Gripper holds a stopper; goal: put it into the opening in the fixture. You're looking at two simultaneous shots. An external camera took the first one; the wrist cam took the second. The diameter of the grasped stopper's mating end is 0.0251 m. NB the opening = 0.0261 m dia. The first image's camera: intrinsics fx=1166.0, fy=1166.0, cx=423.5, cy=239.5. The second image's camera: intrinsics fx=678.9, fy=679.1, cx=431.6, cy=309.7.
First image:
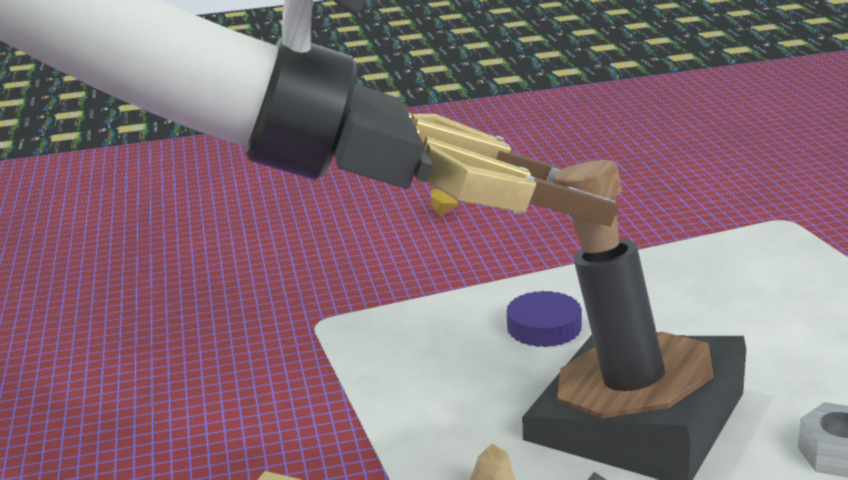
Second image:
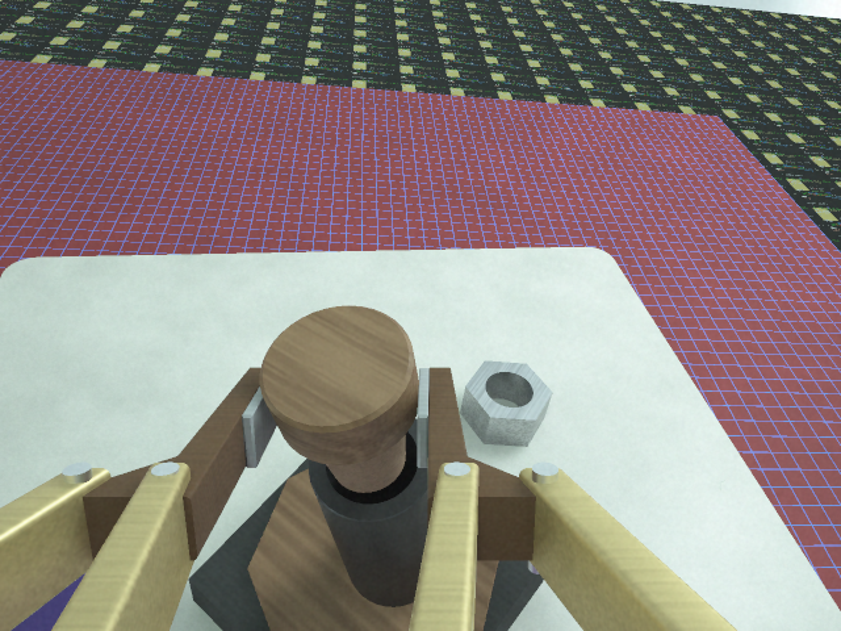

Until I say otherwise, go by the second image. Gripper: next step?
Tilt the stopper's back end 3 degrees to the right and 2 degrees nearer to the camera, pivoting on its tip. Shift the stopper 0.08 cm to the right and 0.13 cm further from the camera. Then guide it straight in.
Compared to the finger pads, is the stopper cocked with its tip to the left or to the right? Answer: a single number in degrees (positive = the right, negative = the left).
5
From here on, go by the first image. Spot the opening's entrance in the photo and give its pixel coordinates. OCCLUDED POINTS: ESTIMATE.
(605, 252)
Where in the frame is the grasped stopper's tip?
(600, 246)
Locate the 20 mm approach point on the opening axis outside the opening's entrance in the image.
(597, 219)
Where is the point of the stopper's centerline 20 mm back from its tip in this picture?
(593, 212)
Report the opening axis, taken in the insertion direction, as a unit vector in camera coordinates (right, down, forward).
[0.26, 0.91, 0.32]
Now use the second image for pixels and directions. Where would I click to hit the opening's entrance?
(372, 459)
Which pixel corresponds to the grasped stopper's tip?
(368, 457)
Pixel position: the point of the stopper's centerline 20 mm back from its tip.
(355, 419)
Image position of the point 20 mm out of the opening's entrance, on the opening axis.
(363, 423)
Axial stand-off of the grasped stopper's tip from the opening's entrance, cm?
0.40 cm
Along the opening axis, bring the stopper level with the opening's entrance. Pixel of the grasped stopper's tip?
(370, 464)
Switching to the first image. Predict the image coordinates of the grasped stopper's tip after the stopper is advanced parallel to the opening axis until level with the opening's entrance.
(602, 252)
